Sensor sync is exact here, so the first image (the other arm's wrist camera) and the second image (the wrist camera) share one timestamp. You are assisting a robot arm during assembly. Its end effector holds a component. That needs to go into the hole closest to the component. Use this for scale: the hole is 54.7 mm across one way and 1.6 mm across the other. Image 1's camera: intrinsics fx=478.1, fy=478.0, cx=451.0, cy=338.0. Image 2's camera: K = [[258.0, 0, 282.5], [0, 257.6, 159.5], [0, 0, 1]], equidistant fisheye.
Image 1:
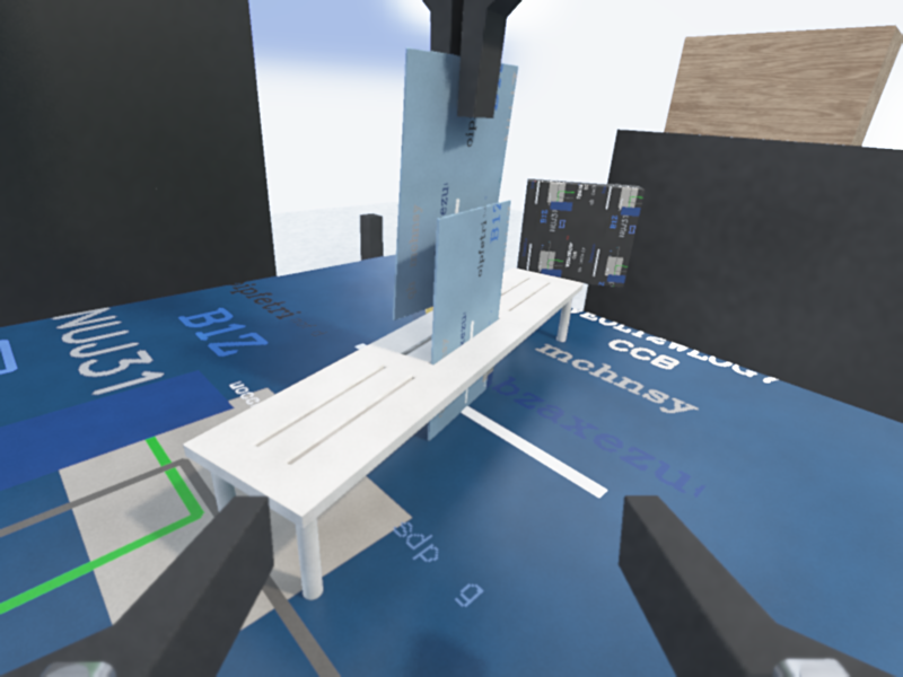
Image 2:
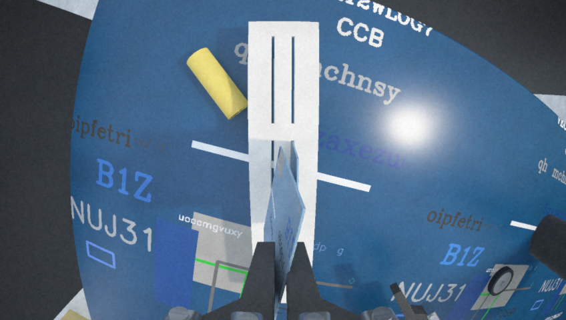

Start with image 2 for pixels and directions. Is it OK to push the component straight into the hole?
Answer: No. Tilt the component's rear end 4.1 degrees left, pivoting on its tip. Turn it 11.0 degrees counterclockwise, as seen from its rear end. Then slide it straight in.

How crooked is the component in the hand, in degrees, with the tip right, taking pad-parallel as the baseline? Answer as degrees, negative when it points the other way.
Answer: -4.0

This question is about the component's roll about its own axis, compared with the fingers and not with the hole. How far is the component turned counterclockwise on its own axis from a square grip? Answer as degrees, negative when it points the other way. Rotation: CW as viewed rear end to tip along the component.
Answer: -11.0
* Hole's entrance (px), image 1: (442, 330)
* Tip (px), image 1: (443, 302)
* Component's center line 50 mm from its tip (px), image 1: (456, 174)
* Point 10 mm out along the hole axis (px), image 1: (444, 307)
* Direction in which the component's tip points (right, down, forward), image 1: [-0.10, 0.87, 0.48]
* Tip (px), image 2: (271, 189)
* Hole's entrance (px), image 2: (272, 183)
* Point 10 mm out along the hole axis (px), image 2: (272, 188)
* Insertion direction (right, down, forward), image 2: [-0.01, -0.21, 0.98]
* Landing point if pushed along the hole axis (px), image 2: (272, 183)
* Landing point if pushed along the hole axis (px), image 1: (442, 330)

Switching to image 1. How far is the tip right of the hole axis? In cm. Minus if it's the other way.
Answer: -0.03
